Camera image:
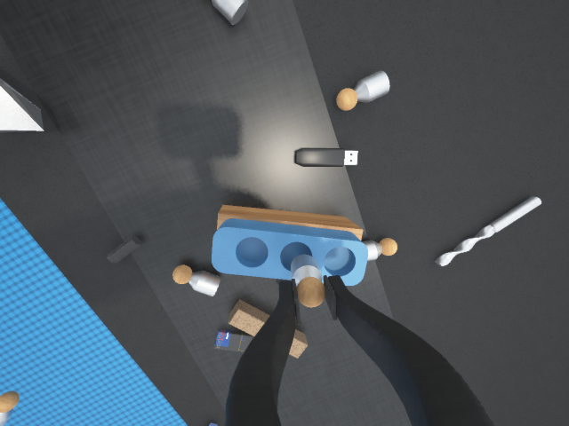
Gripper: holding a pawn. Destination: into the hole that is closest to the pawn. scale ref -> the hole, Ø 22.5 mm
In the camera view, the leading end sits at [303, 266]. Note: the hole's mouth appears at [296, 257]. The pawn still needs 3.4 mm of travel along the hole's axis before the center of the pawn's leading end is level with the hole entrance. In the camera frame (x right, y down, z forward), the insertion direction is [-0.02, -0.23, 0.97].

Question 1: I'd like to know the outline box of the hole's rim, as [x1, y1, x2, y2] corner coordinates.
[280, 241, 312, 272]
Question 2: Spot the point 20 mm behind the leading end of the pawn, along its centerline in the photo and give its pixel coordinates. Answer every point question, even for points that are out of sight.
[307, 280]
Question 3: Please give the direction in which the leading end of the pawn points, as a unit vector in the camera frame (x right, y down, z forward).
[-0.03, -0.24, 0.97]
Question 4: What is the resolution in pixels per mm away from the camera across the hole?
1.3
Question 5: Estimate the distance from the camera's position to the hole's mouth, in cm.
18.3 cm
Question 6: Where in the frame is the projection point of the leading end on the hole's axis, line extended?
[296, 259]
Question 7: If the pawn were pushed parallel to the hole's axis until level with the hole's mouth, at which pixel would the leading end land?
[303, 264]
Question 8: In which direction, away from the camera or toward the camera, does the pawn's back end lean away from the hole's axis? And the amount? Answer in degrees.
1.0° away
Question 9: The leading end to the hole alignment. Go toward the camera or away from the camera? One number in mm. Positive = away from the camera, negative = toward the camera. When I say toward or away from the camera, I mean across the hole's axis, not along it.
-6.6
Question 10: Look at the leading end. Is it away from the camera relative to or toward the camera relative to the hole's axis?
away
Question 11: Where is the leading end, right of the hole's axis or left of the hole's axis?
right
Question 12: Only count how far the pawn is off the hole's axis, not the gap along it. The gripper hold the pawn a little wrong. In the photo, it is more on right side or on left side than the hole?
Right side
